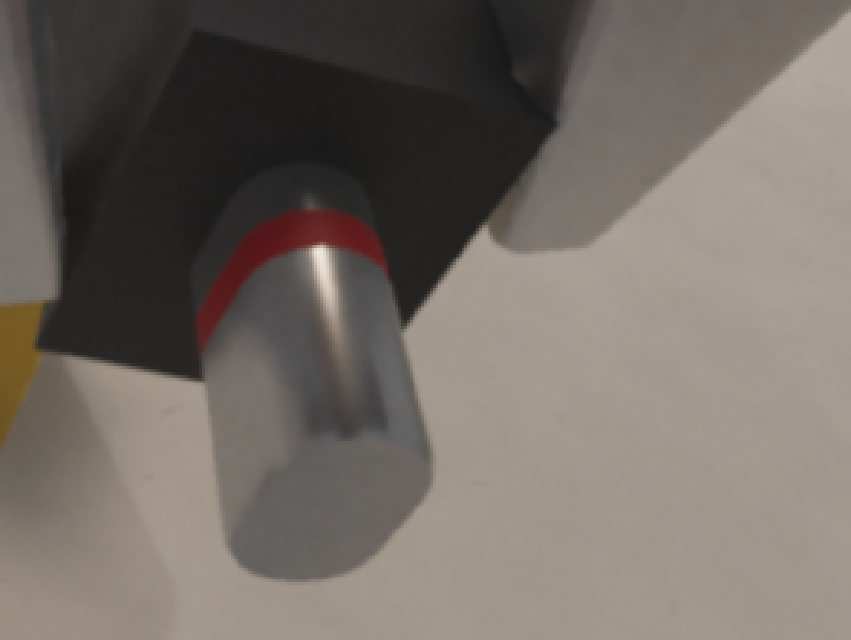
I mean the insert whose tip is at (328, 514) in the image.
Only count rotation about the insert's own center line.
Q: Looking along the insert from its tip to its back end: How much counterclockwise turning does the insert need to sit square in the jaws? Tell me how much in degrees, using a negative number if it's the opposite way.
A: 22
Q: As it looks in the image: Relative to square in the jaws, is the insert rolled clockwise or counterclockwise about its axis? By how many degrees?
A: Clockwise, 22°
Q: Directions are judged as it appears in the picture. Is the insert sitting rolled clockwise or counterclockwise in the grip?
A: Clockwise
